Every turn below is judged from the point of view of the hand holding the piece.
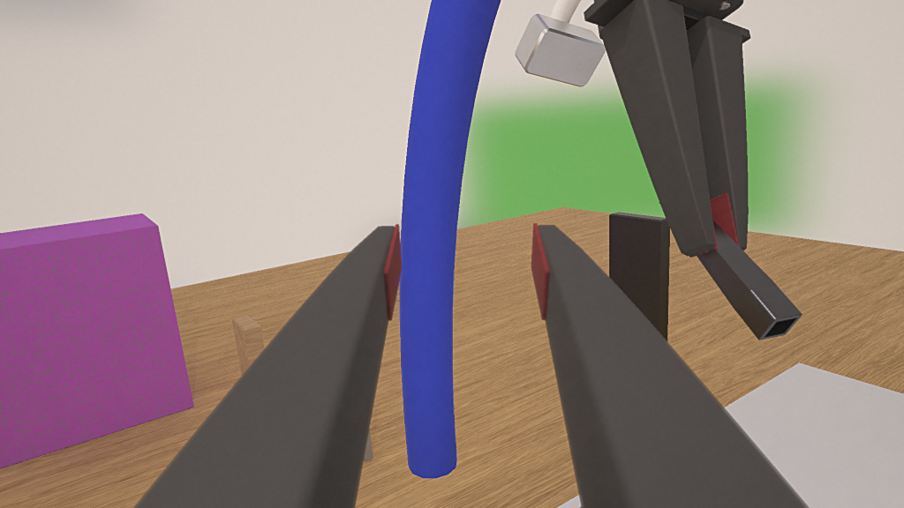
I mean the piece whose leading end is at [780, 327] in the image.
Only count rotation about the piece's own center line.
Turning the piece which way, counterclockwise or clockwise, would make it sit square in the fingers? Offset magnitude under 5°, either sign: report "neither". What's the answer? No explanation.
counterclockwise
